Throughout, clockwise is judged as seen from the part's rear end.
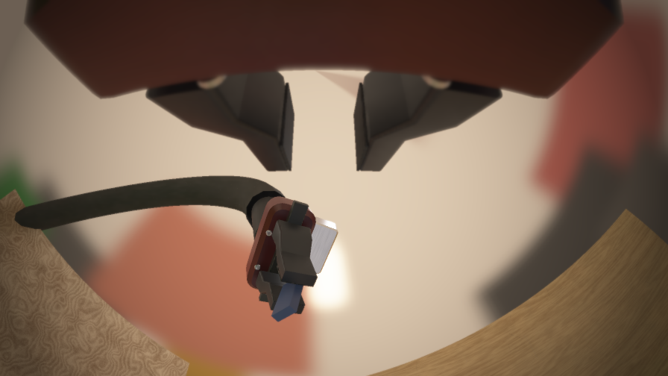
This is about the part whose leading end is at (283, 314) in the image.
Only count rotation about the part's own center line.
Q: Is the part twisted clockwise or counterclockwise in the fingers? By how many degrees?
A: 29° counterclockwise
